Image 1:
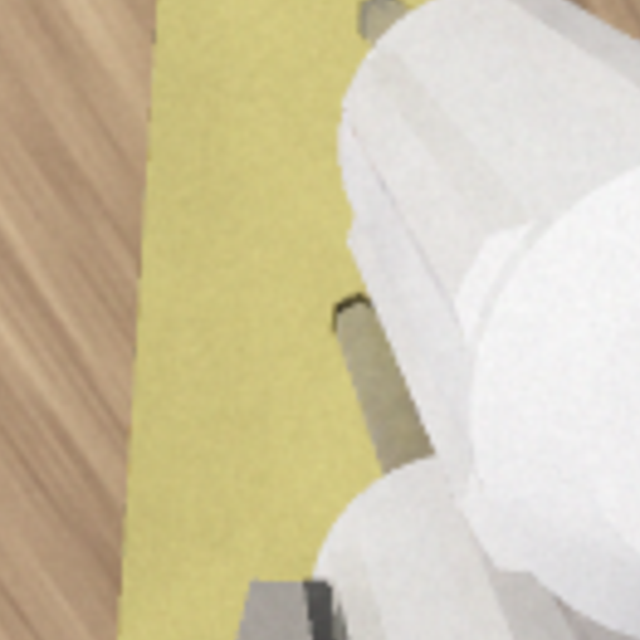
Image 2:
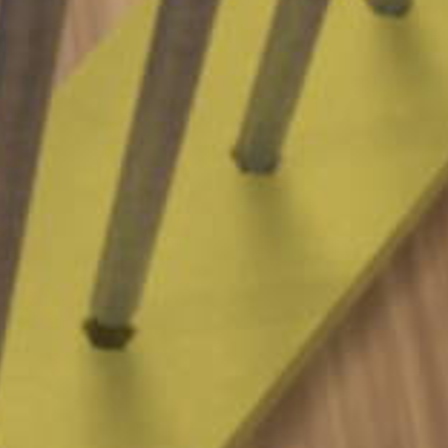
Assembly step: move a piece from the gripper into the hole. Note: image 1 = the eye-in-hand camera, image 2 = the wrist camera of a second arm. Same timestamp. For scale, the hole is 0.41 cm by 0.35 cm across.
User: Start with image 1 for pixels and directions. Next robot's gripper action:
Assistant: It's lined up and straight, so push it straight in.
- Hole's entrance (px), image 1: (357, 319)
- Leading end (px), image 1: (359, 325)
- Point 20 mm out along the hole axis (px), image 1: (378, 375)
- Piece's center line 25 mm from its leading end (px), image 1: (386, 398)
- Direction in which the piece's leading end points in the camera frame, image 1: [-0.03, -0.32, 0.95]
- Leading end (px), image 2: (112, 310)
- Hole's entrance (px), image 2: (108, 328)
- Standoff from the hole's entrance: 0.2 cm
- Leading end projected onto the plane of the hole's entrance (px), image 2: (108, 328)
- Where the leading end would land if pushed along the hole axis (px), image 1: (356, 319)
